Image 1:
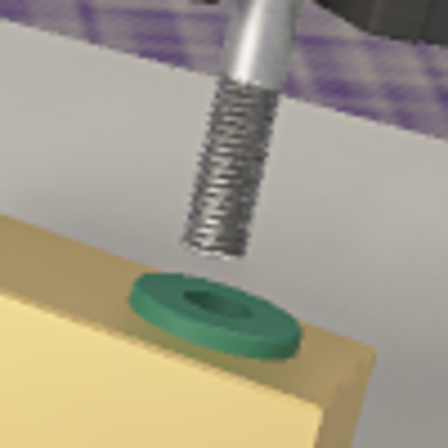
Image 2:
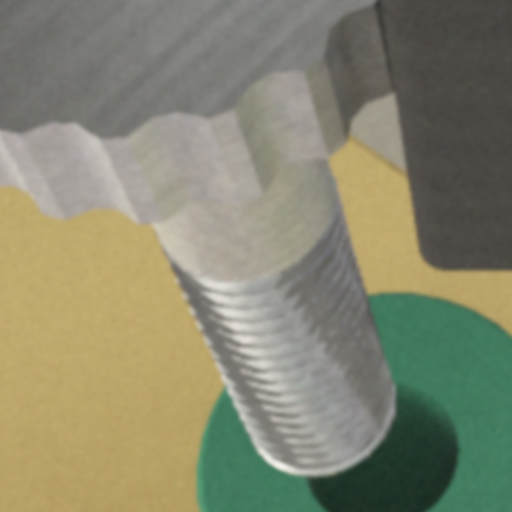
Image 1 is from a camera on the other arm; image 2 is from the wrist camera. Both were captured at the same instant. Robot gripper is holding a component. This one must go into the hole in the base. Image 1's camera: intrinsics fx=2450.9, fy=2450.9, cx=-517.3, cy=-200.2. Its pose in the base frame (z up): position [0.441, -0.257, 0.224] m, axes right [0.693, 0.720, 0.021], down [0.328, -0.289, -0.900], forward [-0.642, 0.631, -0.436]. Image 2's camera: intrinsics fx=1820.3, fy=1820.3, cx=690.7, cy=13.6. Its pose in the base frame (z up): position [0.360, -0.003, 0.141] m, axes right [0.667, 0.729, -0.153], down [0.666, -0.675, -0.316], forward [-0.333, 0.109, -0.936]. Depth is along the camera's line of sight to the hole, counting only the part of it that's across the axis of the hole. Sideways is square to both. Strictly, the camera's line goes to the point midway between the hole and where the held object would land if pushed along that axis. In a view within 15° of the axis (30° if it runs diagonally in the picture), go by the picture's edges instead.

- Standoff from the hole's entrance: 7 mm
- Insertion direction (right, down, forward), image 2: [-0.05, 0.58, 0.82]
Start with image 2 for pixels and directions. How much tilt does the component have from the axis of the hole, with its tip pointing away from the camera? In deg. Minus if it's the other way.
-1
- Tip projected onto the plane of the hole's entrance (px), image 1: (199,301)
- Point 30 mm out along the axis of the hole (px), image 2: (319,188)
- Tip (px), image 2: (321,408)
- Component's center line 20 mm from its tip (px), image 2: (253,222)
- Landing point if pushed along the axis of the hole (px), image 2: (335,456)
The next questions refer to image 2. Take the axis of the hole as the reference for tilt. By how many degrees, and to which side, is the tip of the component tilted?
2° to the right
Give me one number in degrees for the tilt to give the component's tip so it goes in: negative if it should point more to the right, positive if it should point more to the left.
+2°
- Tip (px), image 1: (212,249)
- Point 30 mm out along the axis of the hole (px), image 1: (281,70)
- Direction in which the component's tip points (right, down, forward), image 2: [-0.01, 0.59, 0.81]
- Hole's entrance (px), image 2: (381,454)
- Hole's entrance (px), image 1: (218,304)
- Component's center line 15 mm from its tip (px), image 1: (239,131)
